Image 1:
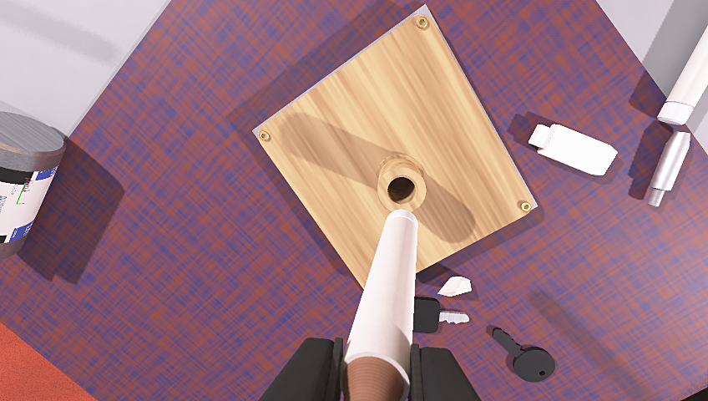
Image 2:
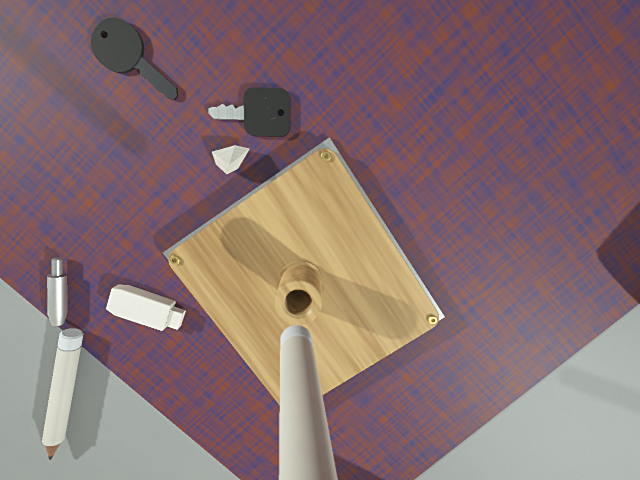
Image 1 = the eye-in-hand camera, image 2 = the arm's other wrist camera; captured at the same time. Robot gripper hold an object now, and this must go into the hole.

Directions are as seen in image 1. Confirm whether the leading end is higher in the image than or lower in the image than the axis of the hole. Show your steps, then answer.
Leading end at (401, 223), hole at (401, 191)
Gap along the axis ≈ 42.4 mm
Pushed straight in, it lands at (398, 195)
Its miss has a component of 4.1 px toward the bottom of the picture
Scale that way ≈ 1.89 px/mm
Offset = 4.1 / 1.89 = 2.2 mm
Answer: Lower

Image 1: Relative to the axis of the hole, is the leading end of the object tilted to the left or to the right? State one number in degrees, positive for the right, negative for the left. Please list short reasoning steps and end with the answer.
Leading end at (401, 223)
50 mm back along its center line: (389, 289)
If it were straight, that would be at (409, 291)
The difference has a component of 20.0 px to the left
At about 3.97 px/mm, that's 20.0 / 3.97 = 5.0 mm
Its tail end leans asin(5.0 / 50) = 6° that way, so its leading end points to the right
Answer: 6
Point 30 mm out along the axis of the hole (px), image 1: (404, 209)
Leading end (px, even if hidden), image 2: (296, 338)
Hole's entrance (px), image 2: (298, 303)
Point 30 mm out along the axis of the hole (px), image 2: (294, 329)
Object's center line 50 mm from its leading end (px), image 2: (303, 430)
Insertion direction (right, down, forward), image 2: [-0.01, -0.19, 0.98]
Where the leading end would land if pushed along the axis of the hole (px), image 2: (301, 299)

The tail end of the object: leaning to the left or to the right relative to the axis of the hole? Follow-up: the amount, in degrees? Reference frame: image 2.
Right, 6 degrees

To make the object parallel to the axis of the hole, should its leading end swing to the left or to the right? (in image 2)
Right
